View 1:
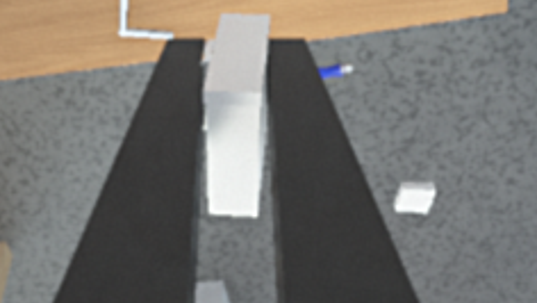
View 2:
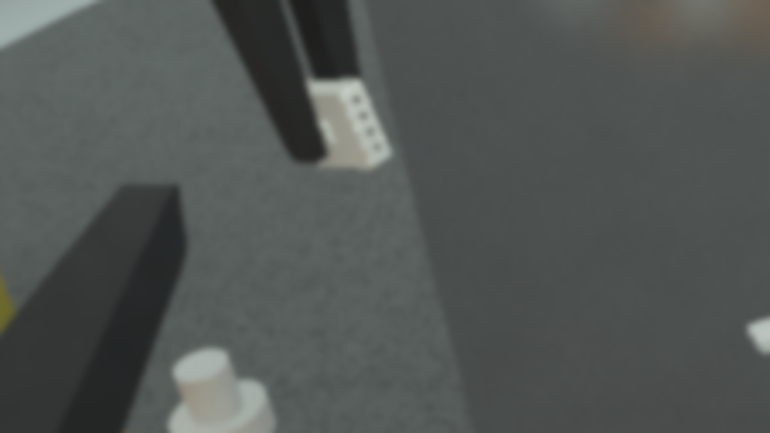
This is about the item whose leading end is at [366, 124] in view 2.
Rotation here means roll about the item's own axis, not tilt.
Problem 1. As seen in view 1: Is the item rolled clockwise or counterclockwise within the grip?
Clockwise
